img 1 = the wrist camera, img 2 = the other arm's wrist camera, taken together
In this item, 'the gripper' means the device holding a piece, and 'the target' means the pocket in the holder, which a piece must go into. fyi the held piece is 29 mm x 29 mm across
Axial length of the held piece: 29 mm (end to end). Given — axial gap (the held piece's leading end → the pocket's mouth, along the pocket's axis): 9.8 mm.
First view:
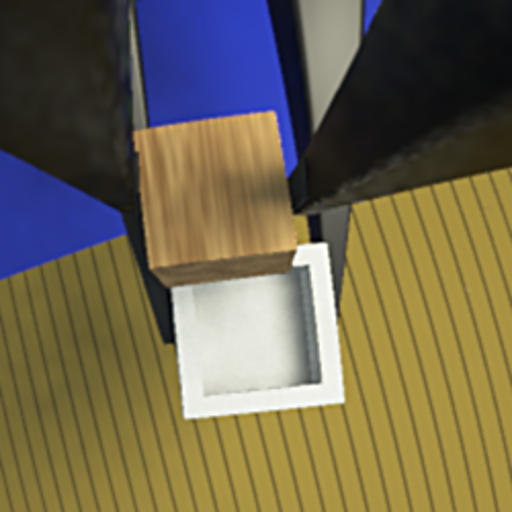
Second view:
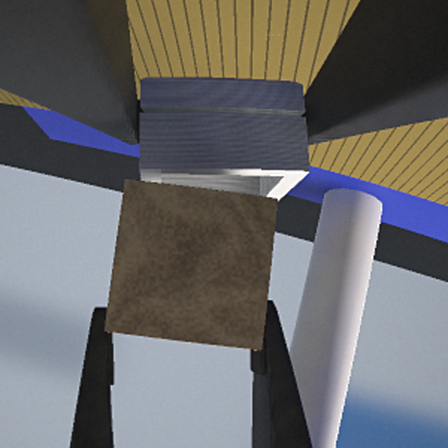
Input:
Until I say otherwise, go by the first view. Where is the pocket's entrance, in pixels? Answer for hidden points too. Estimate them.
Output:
[257, 329]

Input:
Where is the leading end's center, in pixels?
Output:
[220, 221]

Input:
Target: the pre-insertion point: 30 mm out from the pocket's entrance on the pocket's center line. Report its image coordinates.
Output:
[277, 317]

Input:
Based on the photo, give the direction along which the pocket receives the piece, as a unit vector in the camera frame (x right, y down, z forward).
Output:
[0.04, 0.02, 1.00]

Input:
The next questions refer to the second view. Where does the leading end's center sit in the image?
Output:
[197, 204]

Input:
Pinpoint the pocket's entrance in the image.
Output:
[216, 189]

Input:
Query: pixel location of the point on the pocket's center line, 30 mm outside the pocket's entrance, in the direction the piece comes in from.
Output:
[218, 299]

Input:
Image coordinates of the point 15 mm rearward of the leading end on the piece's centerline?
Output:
[189, 273]

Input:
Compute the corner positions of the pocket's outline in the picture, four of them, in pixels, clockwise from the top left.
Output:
[160, 174], [284, 176], [260, 202], [161, 201]

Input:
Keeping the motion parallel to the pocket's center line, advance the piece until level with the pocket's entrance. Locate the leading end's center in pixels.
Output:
[196, 161]

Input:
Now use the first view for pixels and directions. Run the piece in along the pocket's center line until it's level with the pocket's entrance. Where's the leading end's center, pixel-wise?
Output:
[217, 230]

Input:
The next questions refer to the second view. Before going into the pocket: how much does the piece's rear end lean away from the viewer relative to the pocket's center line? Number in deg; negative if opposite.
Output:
-1

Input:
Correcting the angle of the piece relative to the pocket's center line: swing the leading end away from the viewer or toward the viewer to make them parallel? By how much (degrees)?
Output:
1 degree toward

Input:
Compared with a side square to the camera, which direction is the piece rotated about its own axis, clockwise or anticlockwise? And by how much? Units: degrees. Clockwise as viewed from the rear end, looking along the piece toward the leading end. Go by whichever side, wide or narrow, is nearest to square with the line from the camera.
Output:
2 degrees clockwise

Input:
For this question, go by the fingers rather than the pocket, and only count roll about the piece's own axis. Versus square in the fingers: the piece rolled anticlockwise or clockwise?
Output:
Anticlockwise

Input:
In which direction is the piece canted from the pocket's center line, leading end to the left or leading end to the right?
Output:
Right

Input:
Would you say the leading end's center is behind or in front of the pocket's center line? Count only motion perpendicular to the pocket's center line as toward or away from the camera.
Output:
In front

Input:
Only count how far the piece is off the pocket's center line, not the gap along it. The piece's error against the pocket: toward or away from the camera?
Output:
Toward

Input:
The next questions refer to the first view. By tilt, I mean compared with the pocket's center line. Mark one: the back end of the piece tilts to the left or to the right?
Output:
left

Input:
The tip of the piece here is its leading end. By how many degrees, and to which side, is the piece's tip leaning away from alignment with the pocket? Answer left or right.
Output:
7 degrees, right
